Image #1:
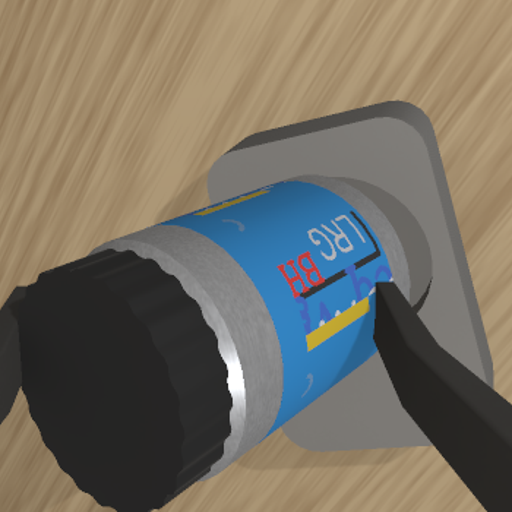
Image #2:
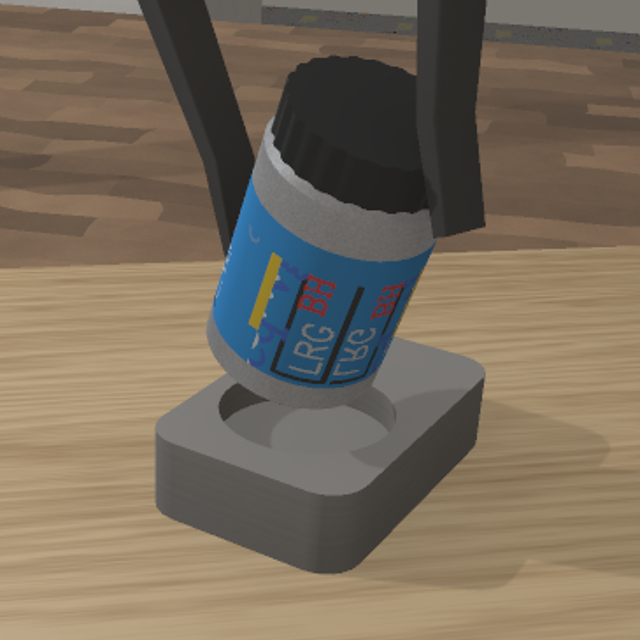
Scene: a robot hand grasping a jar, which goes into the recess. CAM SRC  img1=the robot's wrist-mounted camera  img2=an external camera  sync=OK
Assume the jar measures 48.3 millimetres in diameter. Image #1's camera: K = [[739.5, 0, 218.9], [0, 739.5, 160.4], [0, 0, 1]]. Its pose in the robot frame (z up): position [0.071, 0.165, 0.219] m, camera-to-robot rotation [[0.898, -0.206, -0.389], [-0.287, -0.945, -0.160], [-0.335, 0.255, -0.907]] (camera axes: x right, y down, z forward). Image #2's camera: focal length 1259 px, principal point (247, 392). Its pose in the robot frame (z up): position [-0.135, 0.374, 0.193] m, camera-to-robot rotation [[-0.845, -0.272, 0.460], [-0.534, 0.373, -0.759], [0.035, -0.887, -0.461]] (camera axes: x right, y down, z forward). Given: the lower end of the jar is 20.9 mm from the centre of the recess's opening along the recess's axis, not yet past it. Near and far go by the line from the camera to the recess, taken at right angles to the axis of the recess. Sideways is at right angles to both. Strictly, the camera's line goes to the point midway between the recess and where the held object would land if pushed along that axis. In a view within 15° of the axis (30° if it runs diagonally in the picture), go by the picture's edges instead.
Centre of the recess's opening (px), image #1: (339, 262)
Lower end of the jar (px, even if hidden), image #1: (326, 265)
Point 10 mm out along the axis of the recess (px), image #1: (333, 276)
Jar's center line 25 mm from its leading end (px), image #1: (267, 297)
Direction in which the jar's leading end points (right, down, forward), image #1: [0.65, -0.18, 0.74]
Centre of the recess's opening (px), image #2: (307, 409)
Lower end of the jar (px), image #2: (290, 349)
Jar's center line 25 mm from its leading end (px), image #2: (316, 280)
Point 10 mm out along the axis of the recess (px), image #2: (309, 377)
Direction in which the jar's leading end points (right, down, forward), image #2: [-0.24, 0.69, 0.68]
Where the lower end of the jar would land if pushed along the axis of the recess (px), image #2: (287, 416)
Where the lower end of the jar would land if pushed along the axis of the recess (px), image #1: (341, 237)
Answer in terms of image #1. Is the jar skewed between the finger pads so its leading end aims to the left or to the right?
Right
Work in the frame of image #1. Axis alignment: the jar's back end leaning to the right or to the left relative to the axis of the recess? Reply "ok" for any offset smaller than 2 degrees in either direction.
Left
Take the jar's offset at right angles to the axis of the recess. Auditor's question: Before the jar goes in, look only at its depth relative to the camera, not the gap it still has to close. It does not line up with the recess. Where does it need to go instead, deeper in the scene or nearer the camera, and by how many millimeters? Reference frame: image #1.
Deeper in the scene, 7.2 mm
